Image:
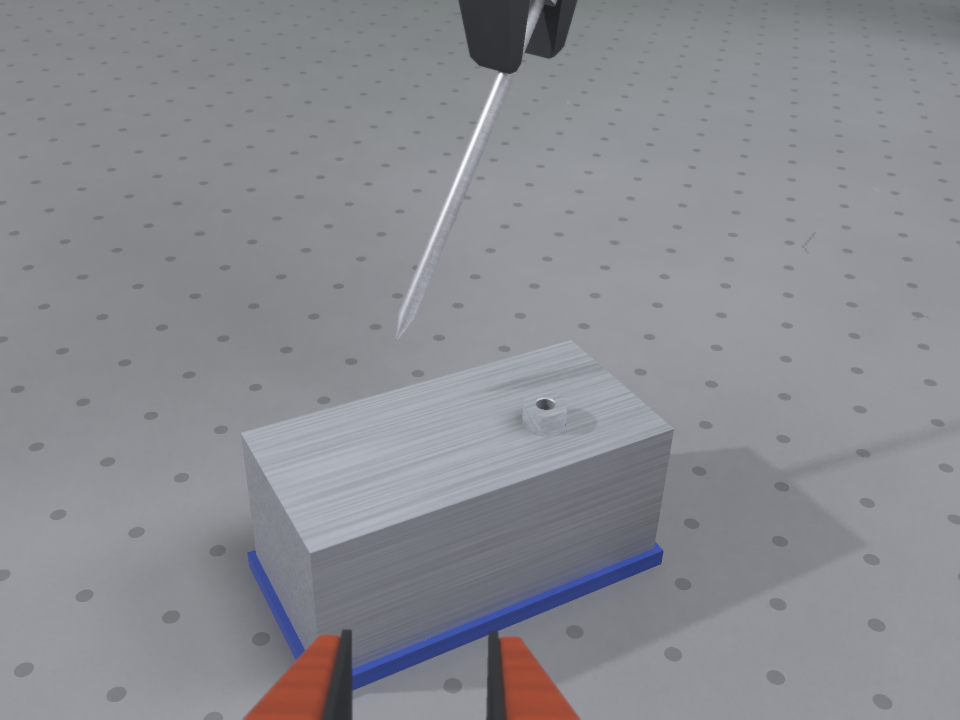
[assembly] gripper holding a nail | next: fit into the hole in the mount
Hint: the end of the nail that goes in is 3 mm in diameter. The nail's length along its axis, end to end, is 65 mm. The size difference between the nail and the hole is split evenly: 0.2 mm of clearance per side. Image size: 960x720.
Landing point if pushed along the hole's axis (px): (397, 378)
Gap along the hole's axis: 8.4 mm
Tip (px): (396, 339)
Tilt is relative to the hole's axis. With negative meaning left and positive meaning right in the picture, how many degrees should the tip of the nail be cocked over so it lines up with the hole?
21°
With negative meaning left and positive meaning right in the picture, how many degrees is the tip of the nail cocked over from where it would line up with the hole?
-21°
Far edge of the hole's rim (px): (545, 398)
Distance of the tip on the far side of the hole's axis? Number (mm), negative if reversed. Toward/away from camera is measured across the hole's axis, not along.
6.6
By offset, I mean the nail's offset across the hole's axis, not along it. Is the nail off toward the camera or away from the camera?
away from the camera
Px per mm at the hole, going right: 5.7
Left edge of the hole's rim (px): (535, 403)
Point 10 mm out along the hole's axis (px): (549, 356)
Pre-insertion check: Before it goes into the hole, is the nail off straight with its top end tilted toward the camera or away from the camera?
Its top end is tilted 28° away from the camera.
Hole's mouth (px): (545, 403)
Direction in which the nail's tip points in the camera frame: [-0.39, 0.92, 0.08]
